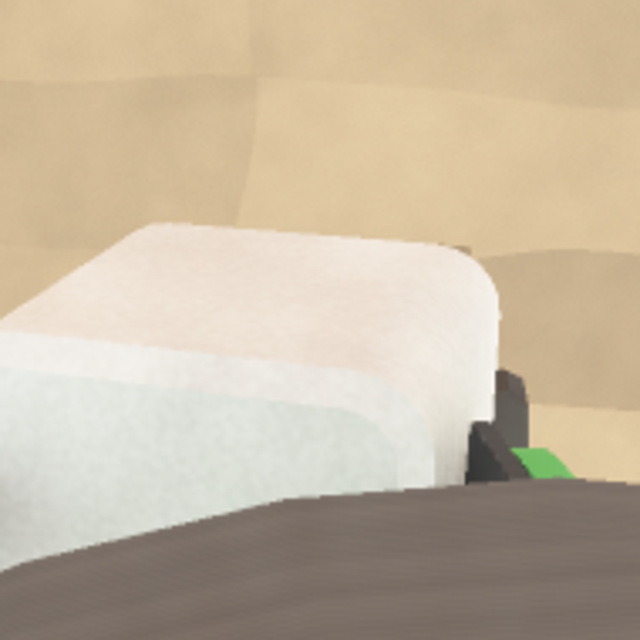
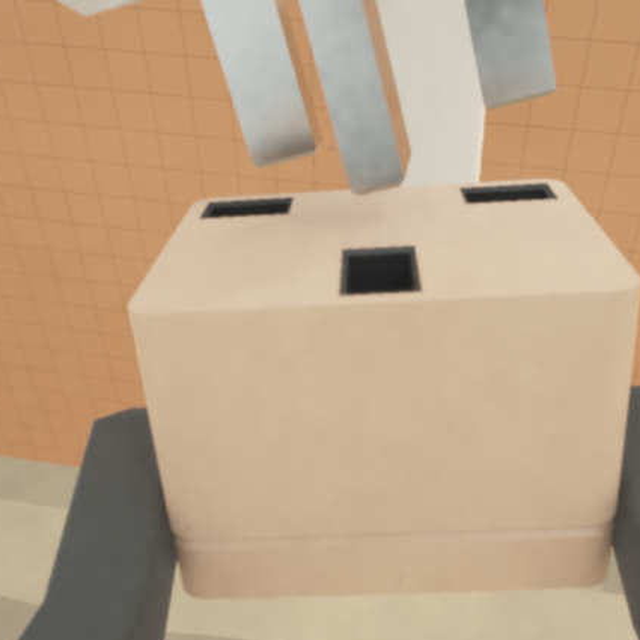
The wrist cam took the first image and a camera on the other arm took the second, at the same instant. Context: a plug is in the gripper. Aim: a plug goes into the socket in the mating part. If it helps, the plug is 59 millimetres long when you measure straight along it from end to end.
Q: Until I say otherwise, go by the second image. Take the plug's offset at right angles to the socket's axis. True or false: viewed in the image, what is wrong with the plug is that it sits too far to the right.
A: True
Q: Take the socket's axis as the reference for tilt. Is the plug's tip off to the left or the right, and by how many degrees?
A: The right, 12°
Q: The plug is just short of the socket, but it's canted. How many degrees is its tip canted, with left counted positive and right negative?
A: -12°
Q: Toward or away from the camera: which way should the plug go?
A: Toward the camera
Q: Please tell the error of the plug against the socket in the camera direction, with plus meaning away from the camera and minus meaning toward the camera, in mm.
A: +10.6 mm
